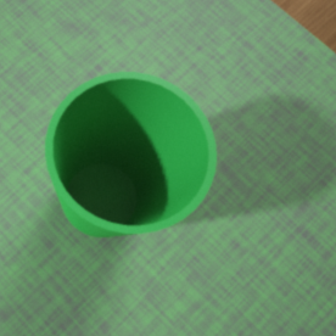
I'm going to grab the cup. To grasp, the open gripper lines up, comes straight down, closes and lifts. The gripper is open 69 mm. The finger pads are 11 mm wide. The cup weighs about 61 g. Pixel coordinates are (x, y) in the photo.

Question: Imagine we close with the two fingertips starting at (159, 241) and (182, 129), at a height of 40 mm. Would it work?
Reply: No
